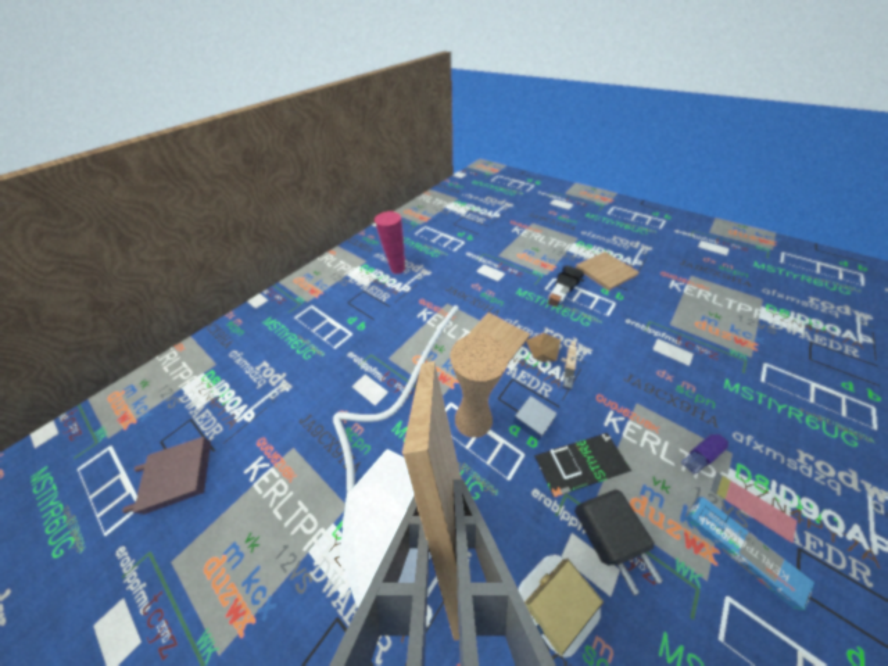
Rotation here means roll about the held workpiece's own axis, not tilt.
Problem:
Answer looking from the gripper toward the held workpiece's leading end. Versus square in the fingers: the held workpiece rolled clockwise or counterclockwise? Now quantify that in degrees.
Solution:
Counterclockwise, 12°

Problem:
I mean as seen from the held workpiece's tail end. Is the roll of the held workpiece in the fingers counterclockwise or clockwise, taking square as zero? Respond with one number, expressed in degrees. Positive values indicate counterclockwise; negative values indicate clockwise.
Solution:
+12

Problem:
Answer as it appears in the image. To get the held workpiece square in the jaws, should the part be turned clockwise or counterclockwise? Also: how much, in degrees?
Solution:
Clockwise, 12°
